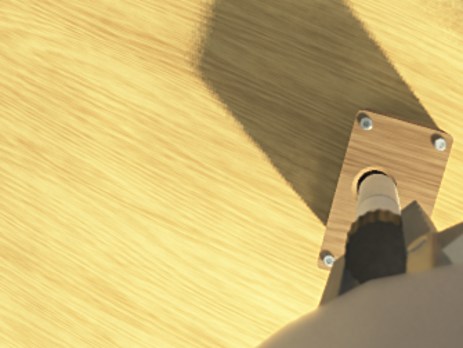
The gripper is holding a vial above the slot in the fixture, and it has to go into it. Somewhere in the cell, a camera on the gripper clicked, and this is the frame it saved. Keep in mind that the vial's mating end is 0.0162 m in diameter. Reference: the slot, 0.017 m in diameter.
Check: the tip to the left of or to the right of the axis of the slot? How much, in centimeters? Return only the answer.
Right, 0.19 cm
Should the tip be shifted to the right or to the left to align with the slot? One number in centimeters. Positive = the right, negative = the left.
-0.19
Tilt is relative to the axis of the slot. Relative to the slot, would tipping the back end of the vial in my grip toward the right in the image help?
No
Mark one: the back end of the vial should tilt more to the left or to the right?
left
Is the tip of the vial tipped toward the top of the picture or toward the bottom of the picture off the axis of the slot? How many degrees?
Up, 2°
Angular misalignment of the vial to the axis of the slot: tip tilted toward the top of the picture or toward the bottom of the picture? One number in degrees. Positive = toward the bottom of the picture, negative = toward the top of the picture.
-2
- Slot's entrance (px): (374, 188)
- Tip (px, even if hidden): (377, 192)
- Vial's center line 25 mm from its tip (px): (378, 204)
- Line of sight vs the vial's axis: 11°
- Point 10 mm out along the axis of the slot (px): (373, 192)
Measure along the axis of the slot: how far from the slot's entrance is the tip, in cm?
Hard to tell from nearly end-on: about 0.20 to 2.90 cm. A side view would help.
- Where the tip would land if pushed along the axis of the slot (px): (378, 185)
